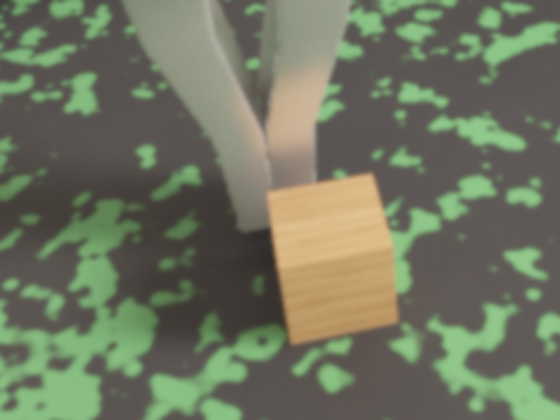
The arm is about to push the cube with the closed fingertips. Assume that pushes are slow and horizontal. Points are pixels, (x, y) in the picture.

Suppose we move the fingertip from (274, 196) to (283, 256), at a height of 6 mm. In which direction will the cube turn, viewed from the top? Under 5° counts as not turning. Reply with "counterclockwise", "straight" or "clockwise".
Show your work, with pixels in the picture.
In the picture, it goes mostly down.
The center of mass is at (332, 257). Projected to the push's height, it's at (334, 273).
The push's line passes left of the center of mass.
Pushing down, left of the center of mass, turns it counterclockwise.
Answer: counterclockwise
